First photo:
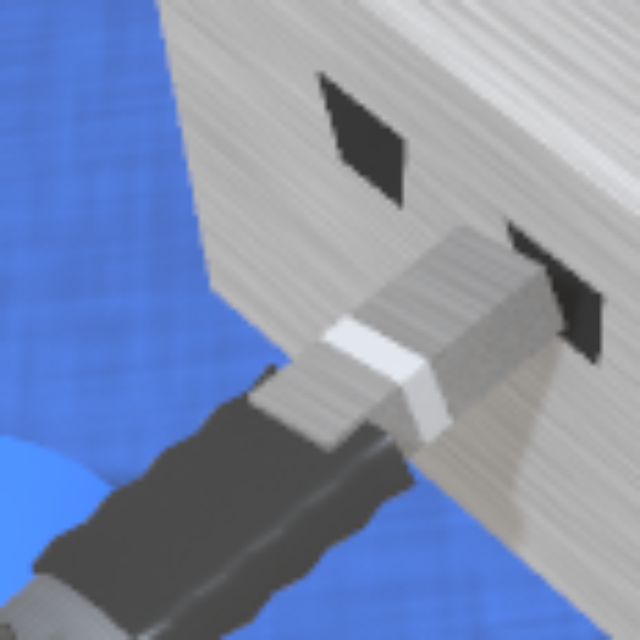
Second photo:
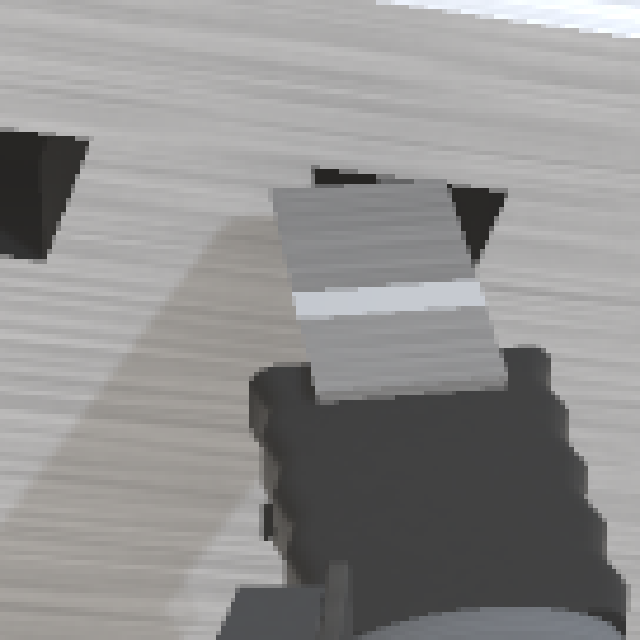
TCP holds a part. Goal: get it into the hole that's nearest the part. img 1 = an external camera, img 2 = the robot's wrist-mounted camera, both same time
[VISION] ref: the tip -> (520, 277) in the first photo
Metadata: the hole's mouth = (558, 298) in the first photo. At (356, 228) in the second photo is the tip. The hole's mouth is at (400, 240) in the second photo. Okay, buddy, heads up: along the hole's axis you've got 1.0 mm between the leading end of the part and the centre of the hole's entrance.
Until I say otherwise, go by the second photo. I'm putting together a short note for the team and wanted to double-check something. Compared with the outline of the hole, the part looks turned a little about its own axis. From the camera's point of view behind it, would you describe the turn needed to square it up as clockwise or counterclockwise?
Clockwise
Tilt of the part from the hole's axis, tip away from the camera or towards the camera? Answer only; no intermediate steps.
Towards
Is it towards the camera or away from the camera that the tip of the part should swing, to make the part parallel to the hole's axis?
Away
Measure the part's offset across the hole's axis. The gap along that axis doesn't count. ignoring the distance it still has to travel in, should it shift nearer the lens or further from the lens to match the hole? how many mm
further from the lens, 1.8 mm
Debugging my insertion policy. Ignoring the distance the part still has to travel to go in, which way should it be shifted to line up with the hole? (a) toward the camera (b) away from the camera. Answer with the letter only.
b
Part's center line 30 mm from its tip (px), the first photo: (147, 583)
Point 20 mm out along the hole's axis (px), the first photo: (287, 444)
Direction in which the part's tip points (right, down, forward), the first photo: [0.72, -0.59, 0.37]
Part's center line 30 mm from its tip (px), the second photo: (457, 601)
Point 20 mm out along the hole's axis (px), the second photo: (455, 399)
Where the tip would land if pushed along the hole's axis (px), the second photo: (354, 221)
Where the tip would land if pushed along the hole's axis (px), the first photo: (534, 270)
